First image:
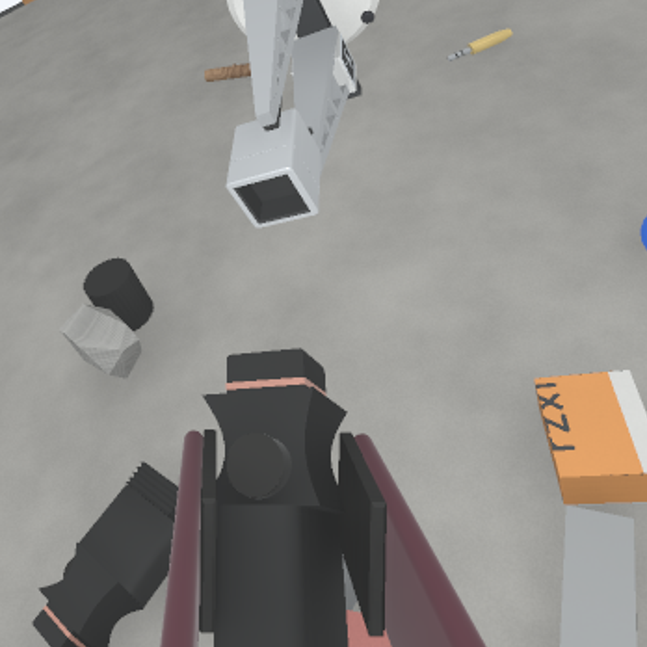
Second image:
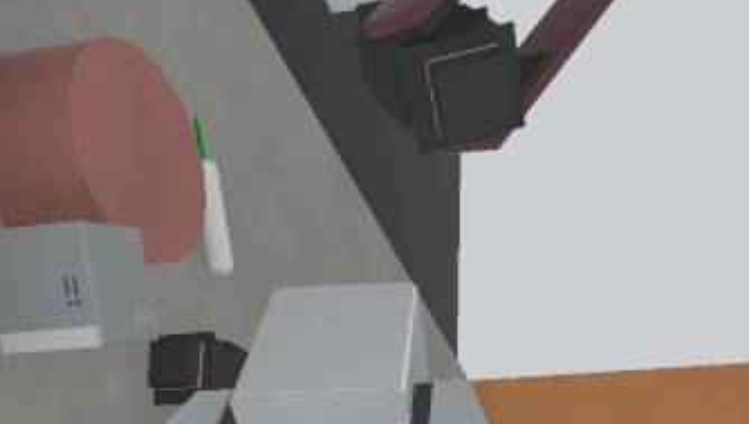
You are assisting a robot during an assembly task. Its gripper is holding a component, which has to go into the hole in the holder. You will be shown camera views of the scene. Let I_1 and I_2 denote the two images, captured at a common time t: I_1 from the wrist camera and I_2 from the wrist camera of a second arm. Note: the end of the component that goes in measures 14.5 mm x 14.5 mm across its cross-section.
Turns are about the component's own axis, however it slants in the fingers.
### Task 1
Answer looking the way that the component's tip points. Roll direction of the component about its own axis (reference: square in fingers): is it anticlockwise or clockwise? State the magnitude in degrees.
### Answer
23° anticlockwise

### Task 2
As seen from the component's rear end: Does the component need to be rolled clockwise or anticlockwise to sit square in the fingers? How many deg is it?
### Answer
23° clockwise
